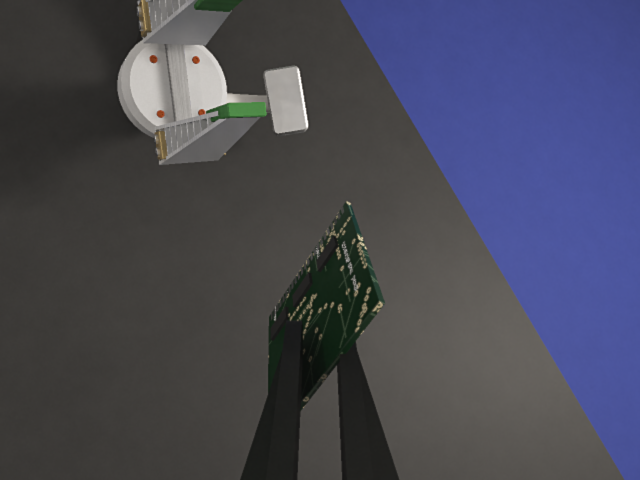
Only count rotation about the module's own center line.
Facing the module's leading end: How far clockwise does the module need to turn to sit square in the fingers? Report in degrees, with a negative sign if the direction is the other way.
31.1
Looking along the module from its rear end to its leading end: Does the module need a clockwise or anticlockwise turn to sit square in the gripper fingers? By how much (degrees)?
31.1° anticlockwise
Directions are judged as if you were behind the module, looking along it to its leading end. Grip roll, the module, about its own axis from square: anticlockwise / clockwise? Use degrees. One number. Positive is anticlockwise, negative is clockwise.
-31.1
